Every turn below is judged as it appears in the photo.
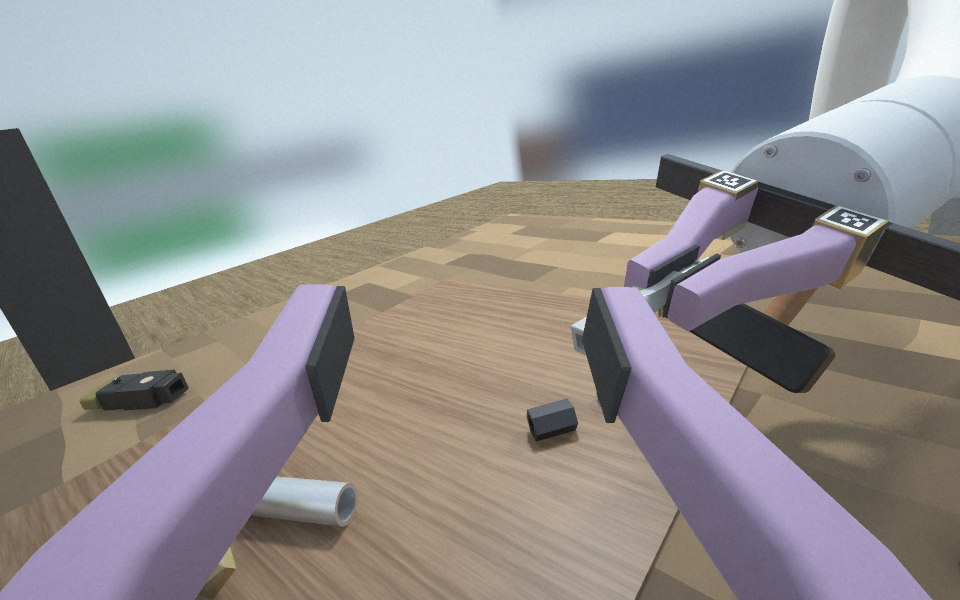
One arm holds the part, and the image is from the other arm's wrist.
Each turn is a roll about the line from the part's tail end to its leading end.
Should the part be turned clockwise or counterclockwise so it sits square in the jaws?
Clockwise
